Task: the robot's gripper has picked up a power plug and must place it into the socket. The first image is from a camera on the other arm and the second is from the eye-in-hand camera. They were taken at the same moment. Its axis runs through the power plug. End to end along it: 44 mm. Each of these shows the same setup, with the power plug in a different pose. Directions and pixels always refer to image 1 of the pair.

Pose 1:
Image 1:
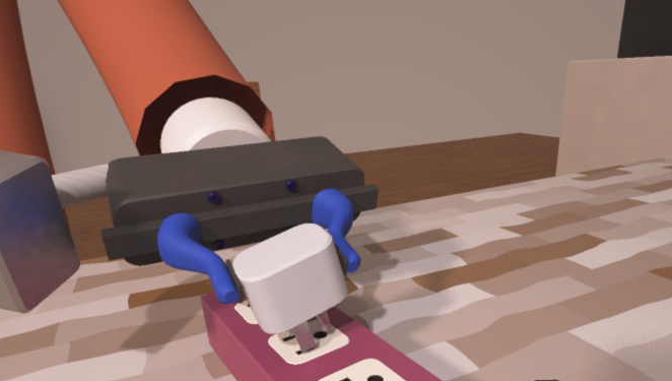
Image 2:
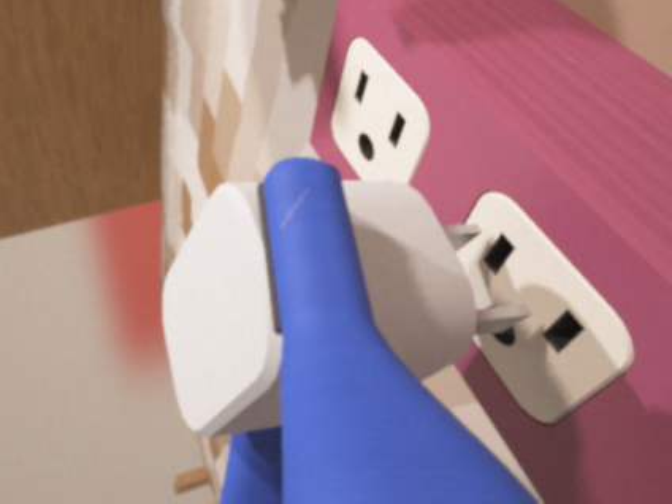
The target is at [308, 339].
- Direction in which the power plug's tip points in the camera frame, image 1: [0.21, 0.82, 0.53]
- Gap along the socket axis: 4.4 mm

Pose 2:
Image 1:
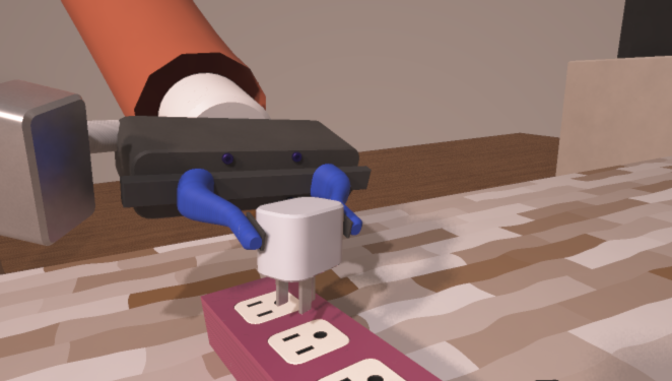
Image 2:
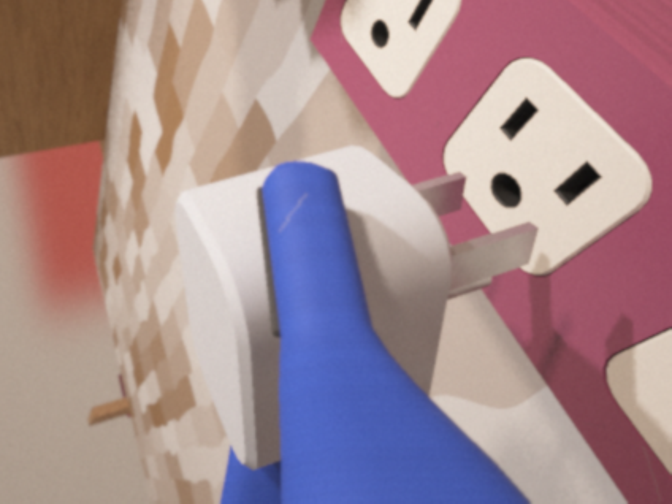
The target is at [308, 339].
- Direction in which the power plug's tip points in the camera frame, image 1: [-0.04, 0.95, 0.30]
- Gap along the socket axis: 12.9 mm

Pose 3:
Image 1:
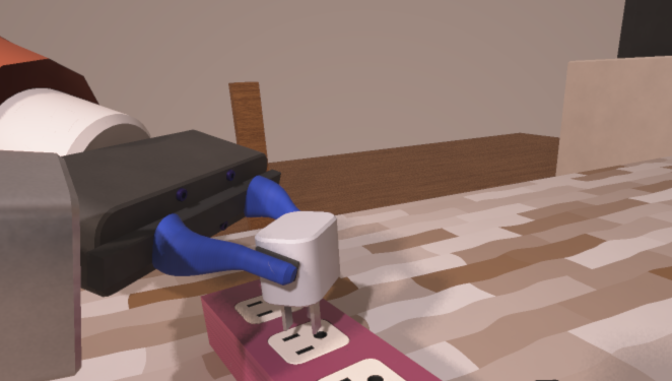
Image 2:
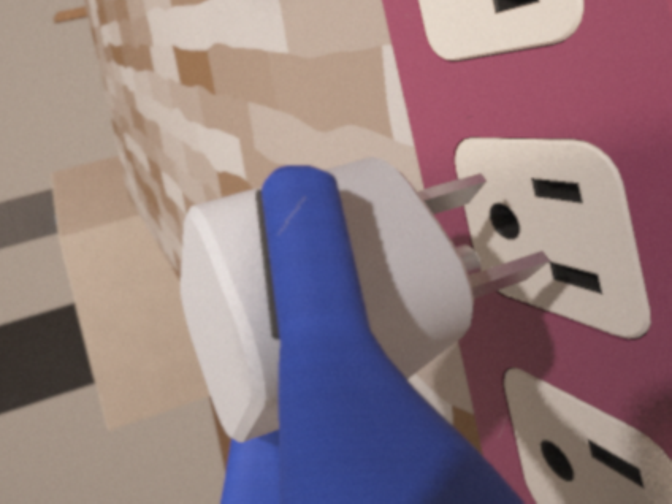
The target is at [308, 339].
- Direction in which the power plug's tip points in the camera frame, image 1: [0.04, 0.93, 0.36]
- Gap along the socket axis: 8.1 mm

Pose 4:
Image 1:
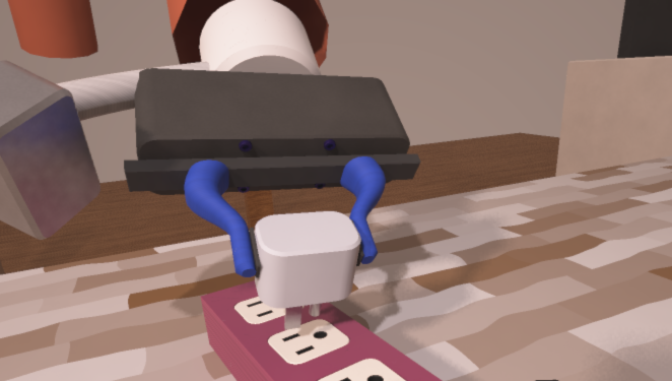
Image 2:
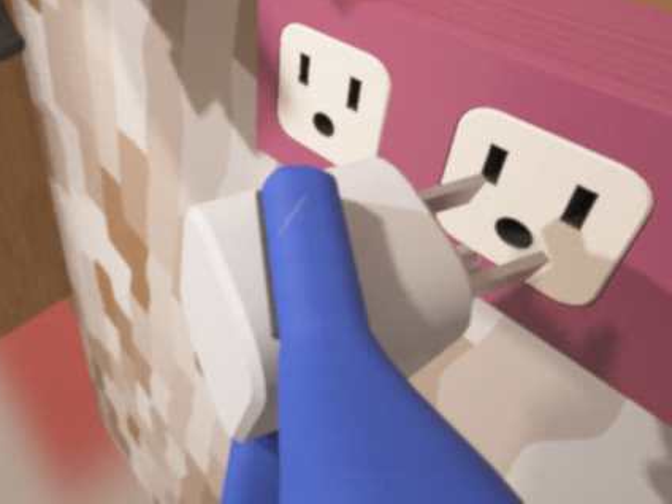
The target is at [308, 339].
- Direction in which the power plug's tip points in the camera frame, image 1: [-0.15, 0.78, 0.60]
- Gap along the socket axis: 12.4 mm

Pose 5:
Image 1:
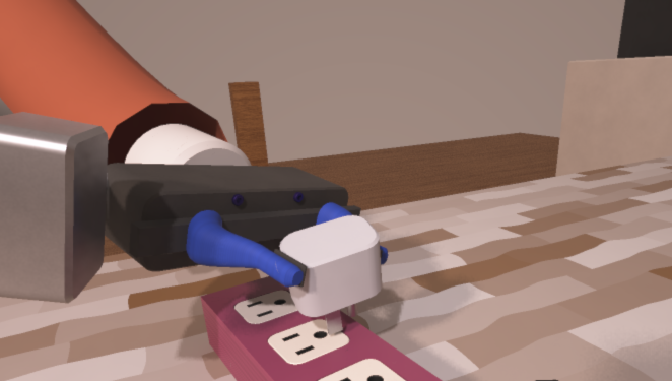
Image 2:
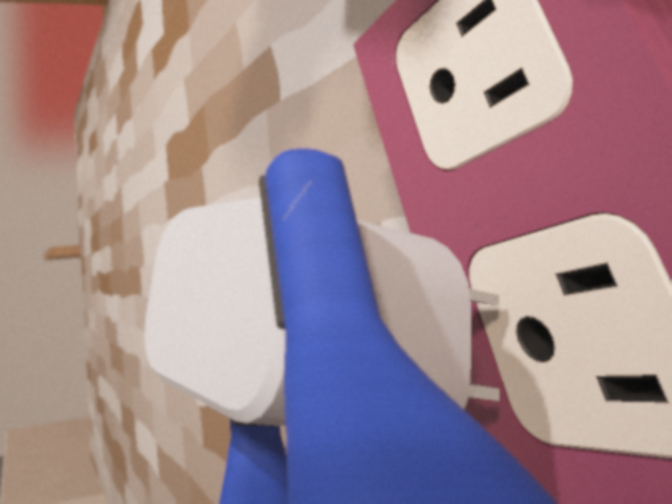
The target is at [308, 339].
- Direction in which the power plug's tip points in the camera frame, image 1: [0.07, 0.79, 0.61]
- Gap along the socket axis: 5.2 mm

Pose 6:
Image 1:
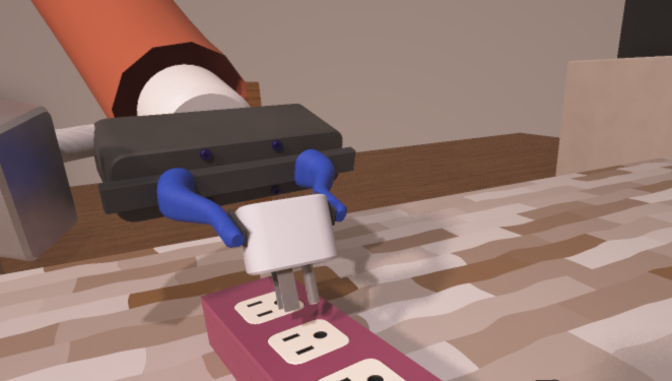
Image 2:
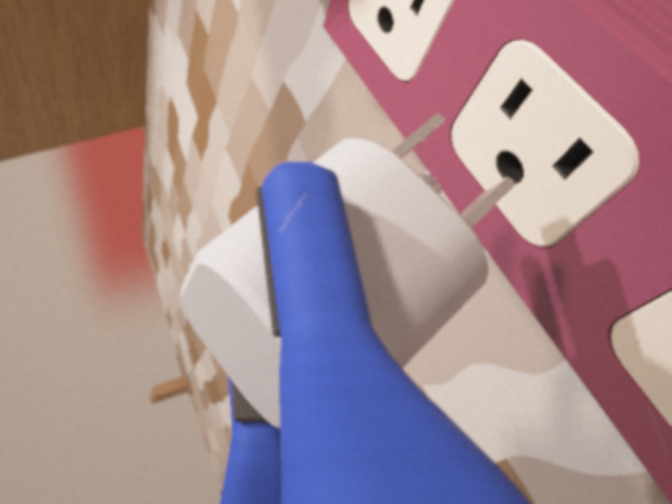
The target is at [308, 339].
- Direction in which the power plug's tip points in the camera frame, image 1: [0.19, 0.98, 0.04]
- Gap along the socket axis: 16.3 mm
